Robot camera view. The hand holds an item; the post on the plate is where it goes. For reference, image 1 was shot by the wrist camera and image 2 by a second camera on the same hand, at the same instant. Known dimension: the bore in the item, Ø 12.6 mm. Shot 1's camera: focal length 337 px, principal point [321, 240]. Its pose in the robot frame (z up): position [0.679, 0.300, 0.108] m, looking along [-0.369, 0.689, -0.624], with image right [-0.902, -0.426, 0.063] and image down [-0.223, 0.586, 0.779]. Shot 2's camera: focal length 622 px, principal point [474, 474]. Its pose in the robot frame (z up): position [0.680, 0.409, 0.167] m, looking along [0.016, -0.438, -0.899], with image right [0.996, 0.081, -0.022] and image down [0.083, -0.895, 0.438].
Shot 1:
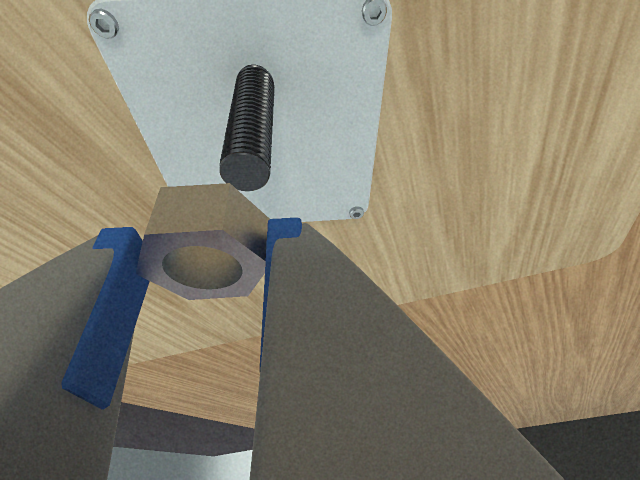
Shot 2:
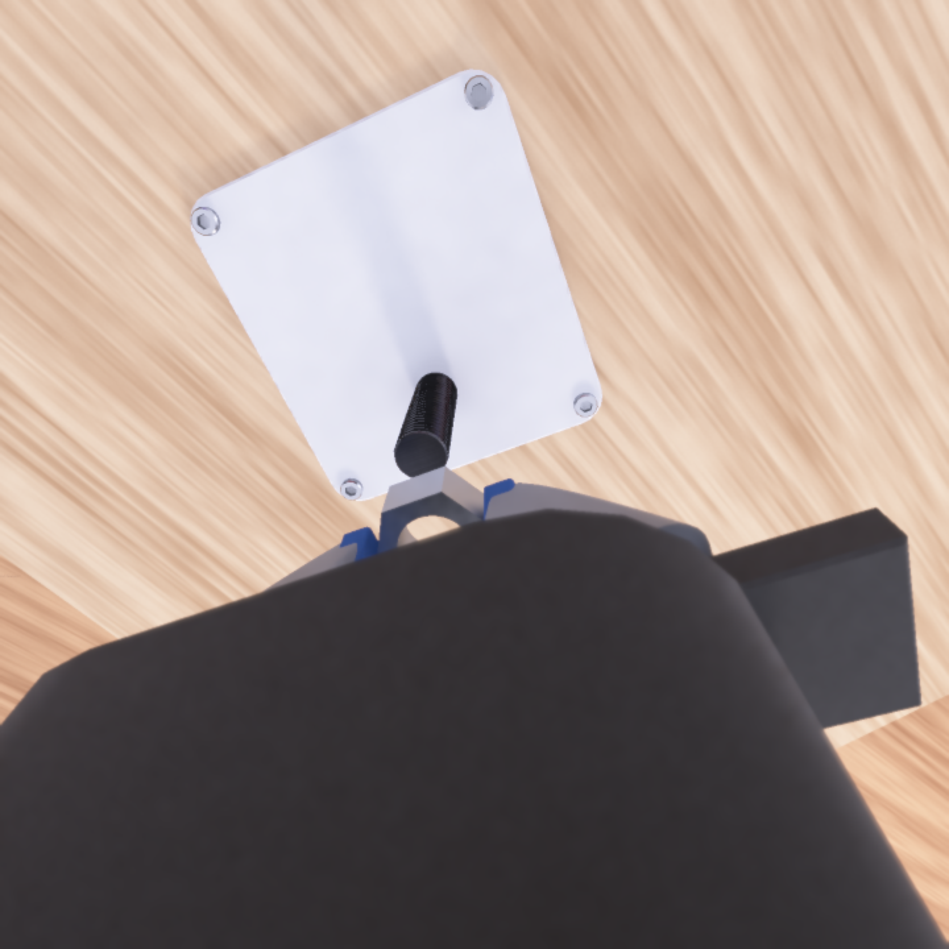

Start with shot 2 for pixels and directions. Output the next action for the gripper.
Shift the item 5.8 mm left and 2.6 mm closer to the camera. Then guide it straight on.
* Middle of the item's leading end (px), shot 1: [211, 223]
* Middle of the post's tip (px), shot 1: [244, 174]
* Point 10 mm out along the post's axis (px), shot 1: [241, 204]
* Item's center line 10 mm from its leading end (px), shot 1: [203, 268]
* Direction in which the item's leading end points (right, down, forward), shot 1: [-0.06, -0.78, 0.62]
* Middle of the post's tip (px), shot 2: [420, 456]
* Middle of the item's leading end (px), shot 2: [438, 518]
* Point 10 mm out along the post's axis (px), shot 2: [415, 477]
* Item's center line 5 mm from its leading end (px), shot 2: [436, 532]
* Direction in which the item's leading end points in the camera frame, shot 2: [0.02, -0.44, 0.90]
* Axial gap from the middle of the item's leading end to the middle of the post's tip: 19.8 mm
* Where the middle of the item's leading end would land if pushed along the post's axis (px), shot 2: [445, 472]
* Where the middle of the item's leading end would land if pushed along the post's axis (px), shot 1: [224, 156]

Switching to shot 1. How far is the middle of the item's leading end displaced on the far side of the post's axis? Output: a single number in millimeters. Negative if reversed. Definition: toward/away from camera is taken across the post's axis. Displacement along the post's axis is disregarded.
-3.9

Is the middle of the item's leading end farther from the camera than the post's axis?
No

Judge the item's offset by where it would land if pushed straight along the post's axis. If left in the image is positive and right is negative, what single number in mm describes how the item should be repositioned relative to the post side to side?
-4.9 mm

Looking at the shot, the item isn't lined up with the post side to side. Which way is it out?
Left
